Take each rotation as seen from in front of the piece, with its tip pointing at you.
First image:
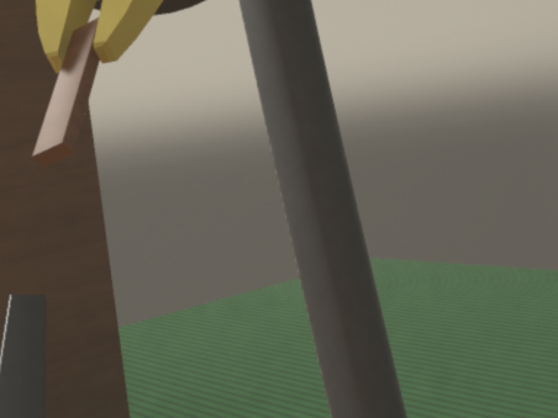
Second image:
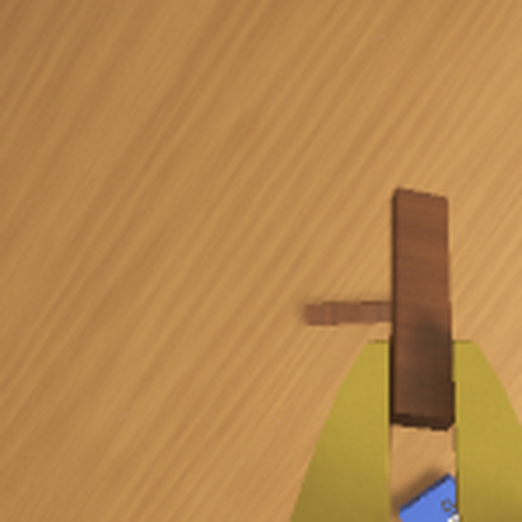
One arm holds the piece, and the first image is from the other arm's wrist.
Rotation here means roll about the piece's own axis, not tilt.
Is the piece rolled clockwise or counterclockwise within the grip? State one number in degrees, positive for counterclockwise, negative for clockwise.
16
